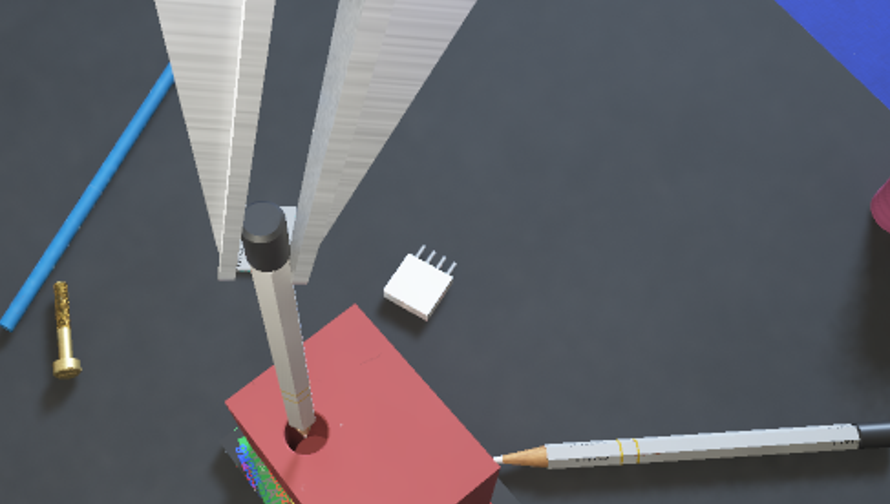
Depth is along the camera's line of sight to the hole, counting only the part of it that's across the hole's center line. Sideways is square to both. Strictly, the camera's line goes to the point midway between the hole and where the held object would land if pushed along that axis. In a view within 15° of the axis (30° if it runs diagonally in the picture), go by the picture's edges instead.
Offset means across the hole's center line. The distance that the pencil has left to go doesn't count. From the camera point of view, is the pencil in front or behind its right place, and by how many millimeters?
In front, 1.7 mm
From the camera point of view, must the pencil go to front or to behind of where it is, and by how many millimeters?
To behind, 1.7 mm
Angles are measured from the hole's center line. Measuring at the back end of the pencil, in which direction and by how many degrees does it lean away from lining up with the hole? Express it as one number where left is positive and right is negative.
-2.7°
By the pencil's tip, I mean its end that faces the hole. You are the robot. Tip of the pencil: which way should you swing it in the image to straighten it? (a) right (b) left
a
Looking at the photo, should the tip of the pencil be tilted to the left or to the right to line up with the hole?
To the right.
